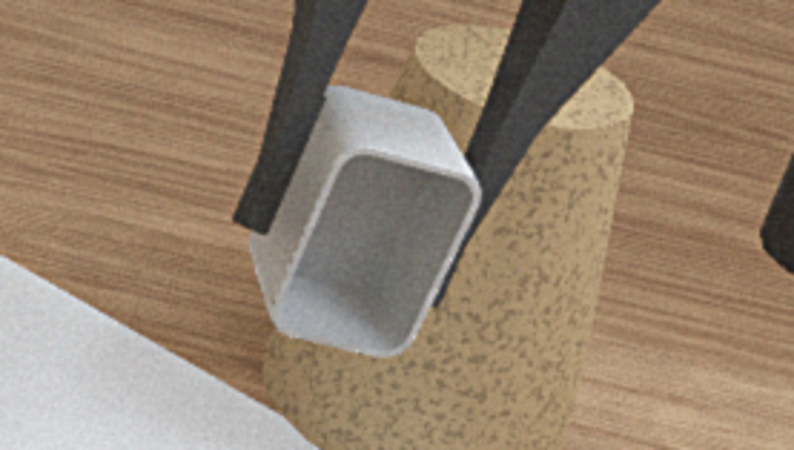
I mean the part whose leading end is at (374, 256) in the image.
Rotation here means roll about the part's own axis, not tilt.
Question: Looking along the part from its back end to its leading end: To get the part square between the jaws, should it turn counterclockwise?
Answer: Yes
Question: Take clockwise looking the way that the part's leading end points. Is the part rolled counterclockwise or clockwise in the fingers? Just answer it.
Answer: Clockwise
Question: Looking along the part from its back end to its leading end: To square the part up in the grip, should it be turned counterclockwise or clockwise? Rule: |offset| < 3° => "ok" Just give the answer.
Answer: Counterclockwise
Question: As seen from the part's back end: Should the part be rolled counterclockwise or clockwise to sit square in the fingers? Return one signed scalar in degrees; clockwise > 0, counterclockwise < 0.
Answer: -7
